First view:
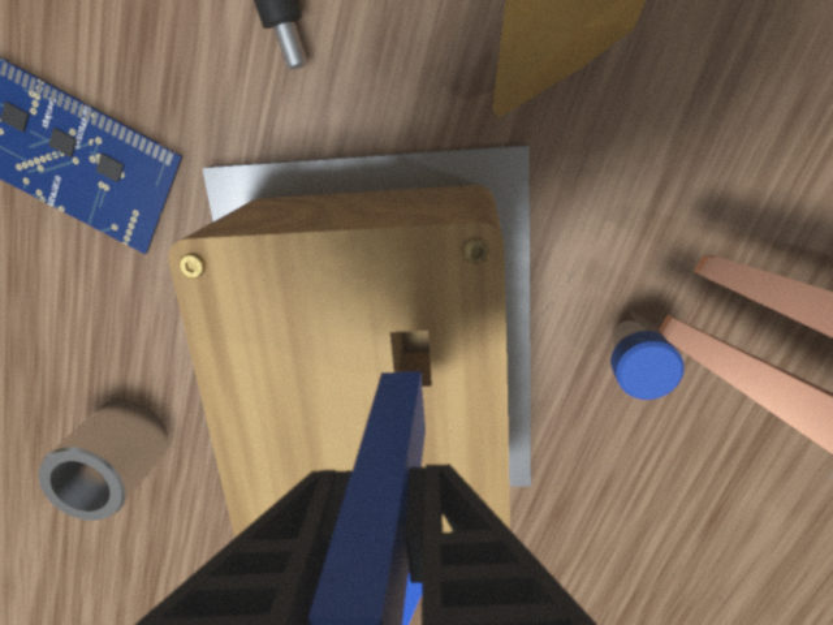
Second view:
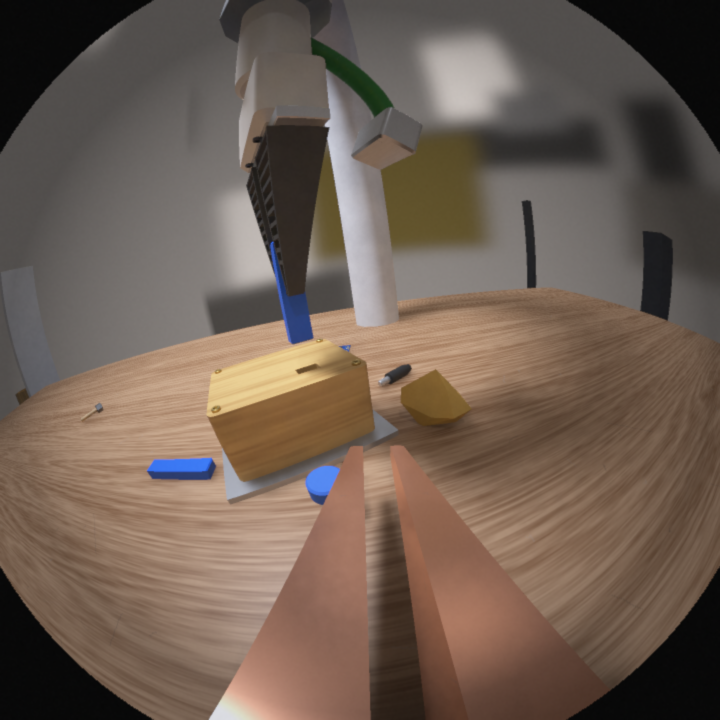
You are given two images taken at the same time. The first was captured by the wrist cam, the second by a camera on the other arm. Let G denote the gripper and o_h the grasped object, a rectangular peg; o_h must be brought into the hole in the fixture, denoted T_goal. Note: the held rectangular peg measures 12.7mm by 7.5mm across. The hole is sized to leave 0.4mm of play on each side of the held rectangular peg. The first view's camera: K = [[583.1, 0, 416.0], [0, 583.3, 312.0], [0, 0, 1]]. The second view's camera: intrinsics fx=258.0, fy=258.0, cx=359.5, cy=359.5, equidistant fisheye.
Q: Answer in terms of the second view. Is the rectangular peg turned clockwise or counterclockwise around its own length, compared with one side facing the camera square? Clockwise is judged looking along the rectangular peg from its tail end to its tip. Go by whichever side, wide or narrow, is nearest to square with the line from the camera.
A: counterclockwise
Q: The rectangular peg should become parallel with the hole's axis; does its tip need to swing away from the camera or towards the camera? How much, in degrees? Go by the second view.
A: 0 deg
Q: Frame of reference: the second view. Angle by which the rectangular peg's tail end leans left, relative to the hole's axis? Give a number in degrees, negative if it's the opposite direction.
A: 0
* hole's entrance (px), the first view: x=411, y=359
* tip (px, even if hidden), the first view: x=404, y=399
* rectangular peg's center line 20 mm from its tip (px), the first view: x=391, y=463
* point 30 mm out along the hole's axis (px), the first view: x=395, y=437
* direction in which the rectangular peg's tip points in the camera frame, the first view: [0.08, -0.37, 0.93]
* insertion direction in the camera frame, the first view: [0.08, -0.37, 0.93]
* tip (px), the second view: x=301, y=340
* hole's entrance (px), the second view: x=307, y=368
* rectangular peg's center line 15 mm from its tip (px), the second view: x=295, y=314
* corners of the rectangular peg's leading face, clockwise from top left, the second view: x=290, y=342, x=309, y=337, x=312, y=339, x=293, y=344
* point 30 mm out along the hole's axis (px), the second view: x=296, y=317
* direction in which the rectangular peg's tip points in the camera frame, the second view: [0.13, 0.92, 0.37]
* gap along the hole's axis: 17 mm
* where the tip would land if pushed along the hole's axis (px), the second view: x=307, y=368
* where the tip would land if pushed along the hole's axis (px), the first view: x=412, y=360
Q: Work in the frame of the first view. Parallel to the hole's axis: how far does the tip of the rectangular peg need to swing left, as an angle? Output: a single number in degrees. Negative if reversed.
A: 0
